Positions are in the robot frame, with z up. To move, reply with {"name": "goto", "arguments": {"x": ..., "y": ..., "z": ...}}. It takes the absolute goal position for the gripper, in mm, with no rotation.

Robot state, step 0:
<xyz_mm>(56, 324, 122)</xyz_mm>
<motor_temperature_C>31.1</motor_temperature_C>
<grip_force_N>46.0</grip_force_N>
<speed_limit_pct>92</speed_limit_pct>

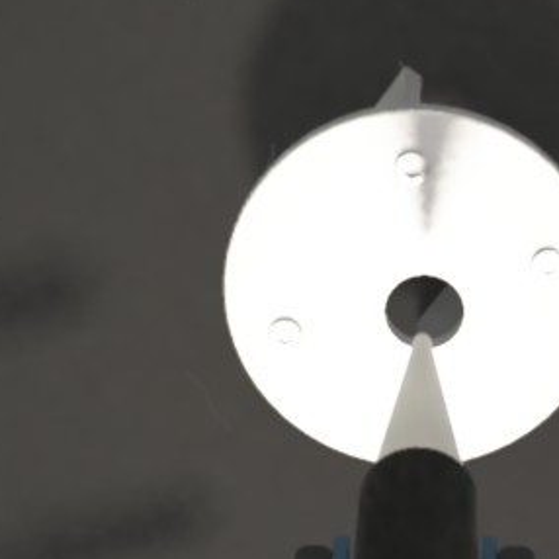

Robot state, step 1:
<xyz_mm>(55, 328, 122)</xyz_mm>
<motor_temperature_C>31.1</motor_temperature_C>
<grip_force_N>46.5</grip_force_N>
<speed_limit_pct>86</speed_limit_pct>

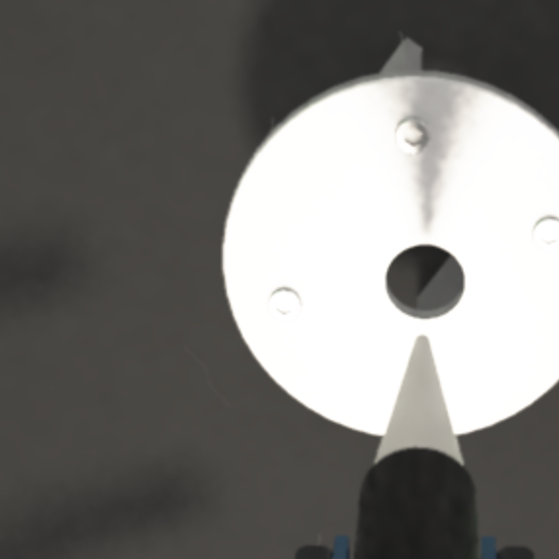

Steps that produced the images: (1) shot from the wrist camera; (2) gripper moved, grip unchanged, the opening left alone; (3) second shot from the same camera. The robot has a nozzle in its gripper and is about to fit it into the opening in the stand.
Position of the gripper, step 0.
(56, 324, 122)
